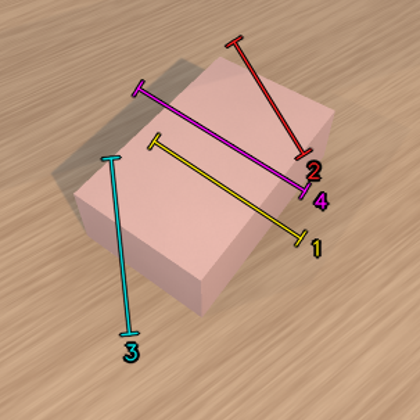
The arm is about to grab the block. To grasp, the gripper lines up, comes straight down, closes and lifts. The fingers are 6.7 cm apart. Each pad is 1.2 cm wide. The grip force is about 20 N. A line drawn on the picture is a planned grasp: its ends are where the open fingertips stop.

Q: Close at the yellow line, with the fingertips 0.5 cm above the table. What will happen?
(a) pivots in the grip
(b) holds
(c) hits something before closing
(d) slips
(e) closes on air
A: b
